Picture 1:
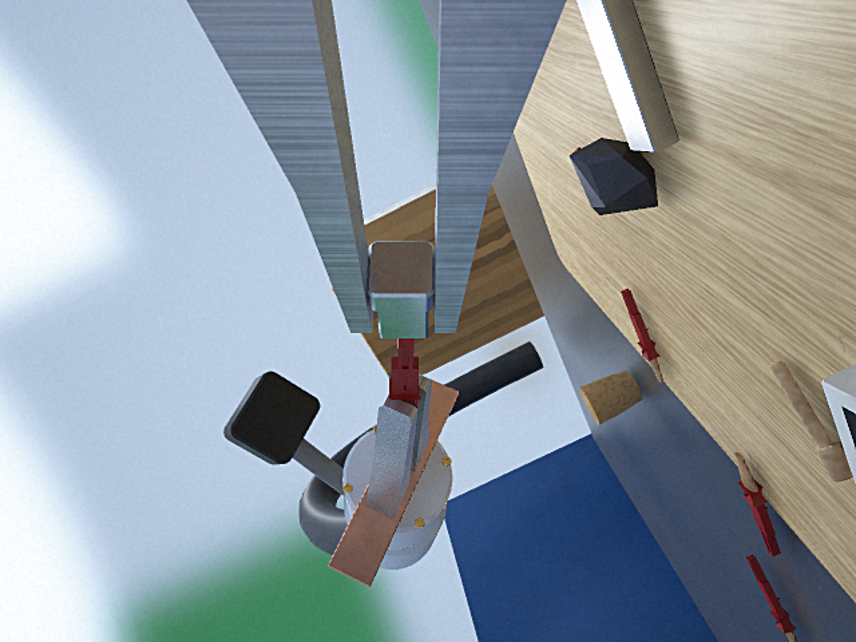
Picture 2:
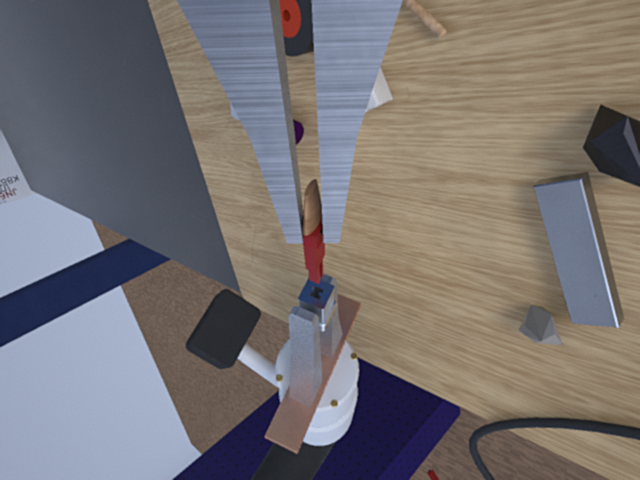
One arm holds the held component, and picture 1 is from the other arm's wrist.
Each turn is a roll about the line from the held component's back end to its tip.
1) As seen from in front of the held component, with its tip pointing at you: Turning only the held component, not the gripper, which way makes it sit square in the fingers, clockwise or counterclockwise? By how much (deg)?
Clockwise, 26°
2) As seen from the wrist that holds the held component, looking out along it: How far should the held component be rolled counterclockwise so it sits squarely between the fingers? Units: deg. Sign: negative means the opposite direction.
26
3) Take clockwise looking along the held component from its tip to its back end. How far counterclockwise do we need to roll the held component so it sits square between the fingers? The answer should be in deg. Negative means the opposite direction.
-26
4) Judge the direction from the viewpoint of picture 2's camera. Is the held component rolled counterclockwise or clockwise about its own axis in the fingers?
Clockwise
